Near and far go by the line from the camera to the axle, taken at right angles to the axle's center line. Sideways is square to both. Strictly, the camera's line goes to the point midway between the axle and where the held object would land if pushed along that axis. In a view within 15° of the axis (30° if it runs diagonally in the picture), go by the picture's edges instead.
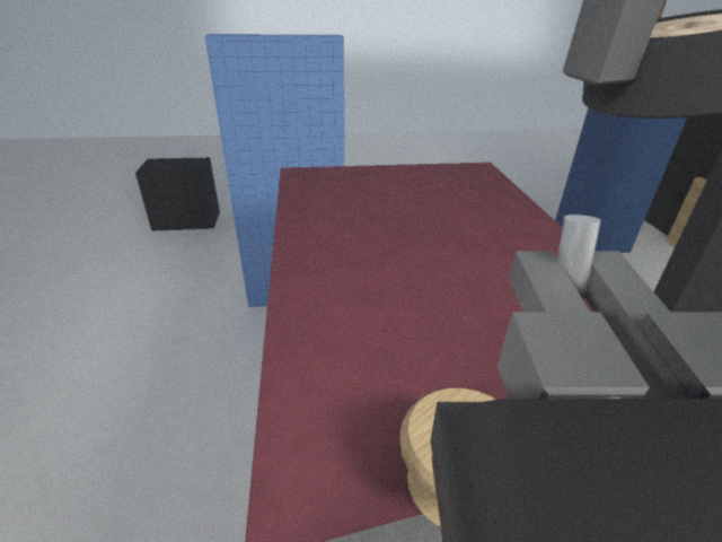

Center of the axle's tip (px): (582, 218)
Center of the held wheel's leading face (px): (678, 93)
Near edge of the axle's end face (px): (580, 222)
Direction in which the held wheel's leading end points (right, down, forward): [0.19, 0.83, 0.52]
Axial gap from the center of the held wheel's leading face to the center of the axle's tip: 34 mm
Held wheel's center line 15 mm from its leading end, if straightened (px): (694, 29)
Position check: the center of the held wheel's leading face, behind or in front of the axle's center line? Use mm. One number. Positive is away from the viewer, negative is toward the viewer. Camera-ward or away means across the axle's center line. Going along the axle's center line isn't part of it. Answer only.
11
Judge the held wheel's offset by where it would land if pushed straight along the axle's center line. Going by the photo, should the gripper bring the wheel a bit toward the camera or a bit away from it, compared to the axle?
A bit toward the camera, 11 mm.
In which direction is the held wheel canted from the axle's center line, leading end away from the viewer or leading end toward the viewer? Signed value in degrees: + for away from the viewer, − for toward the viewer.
15.0
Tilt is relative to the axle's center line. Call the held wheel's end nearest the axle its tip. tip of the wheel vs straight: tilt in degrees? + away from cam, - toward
+15.0°
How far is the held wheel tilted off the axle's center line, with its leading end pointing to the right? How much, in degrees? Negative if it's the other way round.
3.7
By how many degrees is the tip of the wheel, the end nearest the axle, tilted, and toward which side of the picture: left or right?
3.7° to the right
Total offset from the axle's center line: 20 mm
